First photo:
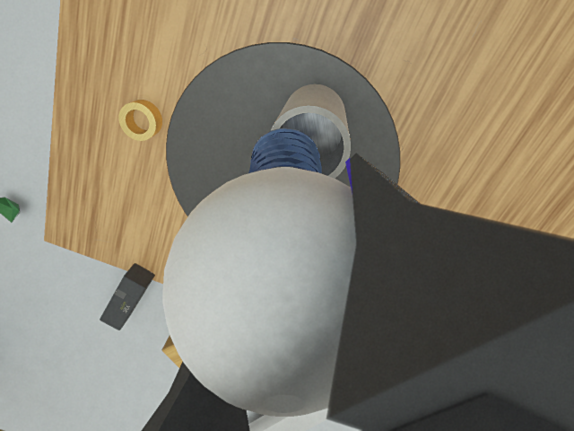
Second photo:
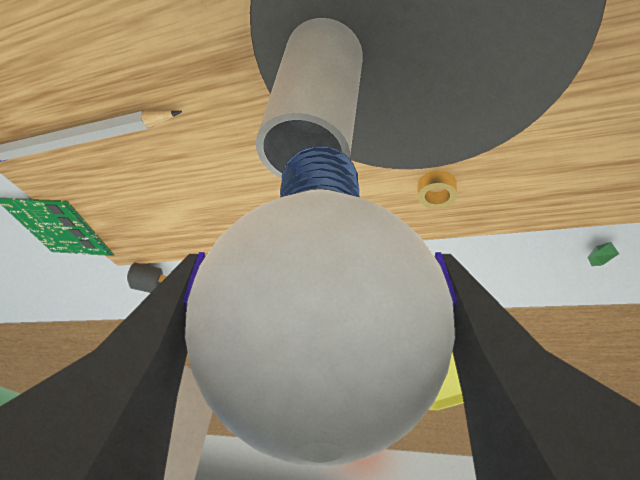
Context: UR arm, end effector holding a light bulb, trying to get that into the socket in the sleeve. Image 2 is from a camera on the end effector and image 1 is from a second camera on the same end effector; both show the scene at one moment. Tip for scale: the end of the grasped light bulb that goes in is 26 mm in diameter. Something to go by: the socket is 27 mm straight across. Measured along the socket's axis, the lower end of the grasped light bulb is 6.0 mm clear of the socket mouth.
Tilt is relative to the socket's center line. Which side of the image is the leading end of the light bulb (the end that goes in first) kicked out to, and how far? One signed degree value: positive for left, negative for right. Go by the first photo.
9°

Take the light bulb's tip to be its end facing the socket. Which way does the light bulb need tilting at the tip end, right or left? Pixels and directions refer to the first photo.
Right

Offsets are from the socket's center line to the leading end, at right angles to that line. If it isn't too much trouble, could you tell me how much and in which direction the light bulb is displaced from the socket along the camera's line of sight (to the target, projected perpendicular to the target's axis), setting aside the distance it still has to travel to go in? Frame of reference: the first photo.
3.8 mm away from the camera

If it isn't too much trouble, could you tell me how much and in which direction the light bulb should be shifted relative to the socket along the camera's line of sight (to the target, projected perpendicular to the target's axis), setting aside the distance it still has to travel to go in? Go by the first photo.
3.8 mm toward the camera

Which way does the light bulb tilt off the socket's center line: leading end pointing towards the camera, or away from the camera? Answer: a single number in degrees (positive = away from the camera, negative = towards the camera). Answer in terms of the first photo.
-13

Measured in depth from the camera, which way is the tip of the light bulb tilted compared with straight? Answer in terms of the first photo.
Toward the camera

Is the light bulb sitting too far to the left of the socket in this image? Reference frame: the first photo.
Yes

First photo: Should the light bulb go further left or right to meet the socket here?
right
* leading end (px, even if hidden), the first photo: (285, 157)
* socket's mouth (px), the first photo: (308, 148)
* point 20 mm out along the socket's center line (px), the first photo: (305, 165)
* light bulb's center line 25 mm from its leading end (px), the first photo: (285, 198)
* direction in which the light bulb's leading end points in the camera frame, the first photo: [0.00, -0.66, 0.75]
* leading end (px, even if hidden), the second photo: (319, 178)
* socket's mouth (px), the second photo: (302, 152)
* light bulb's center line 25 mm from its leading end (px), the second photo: (319, 224)
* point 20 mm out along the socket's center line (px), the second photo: (292, 196)
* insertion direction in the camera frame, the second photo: [0.13, -0.81, 0.57]
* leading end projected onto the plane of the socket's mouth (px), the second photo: (322, 165)
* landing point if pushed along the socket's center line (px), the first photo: (287, 152)
